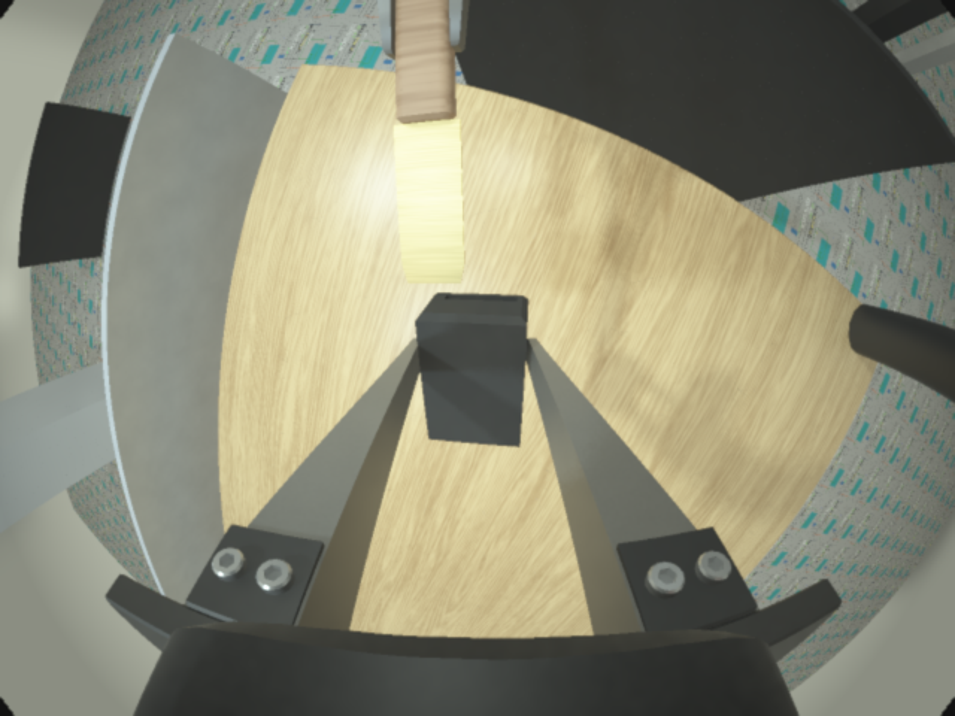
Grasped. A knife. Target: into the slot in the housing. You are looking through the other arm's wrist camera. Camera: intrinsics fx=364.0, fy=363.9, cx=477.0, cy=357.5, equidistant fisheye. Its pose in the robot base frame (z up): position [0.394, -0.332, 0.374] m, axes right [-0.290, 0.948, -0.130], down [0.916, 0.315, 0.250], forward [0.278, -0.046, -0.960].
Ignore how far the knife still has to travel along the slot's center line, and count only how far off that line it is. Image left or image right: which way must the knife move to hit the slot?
Image right
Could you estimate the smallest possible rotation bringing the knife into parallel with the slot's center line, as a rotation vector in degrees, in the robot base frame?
[-1, 2, 0]
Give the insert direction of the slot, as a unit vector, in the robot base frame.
[0.93, 0.27, -0.26]
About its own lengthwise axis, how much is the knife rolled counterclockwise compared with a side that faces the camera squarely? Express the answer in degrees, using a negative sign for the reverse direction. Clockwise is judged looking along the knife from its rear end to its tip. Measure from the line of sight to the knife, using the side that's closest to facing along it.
-16
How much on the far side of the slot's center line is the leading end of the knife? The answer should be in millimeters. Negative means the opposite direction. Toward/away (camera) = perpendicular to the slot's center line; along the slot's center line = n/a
3
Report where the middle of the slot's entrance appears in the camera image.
[481, 297]
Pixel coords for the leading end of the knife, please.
[434, 283]
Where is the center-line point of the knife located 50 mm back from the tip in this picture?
[427, 152]
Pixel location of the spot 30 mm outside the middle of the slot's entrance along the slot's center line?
[479, 220]
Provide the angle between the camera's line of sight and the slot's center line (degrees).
70 degrees
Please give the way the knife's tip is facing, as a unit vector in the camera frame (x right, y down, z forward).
[0.02, 0.89, 0.46]
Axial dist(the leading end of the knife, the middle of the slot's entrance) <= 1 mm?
No
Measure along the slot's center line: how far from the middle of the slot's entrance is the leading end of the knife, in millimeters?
6 mm
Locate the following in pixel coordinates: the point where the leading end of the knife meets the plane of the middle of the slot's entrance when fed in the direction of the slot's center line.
[434, 297]
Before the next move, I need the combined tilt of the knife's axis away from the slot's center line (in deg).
2 degrees
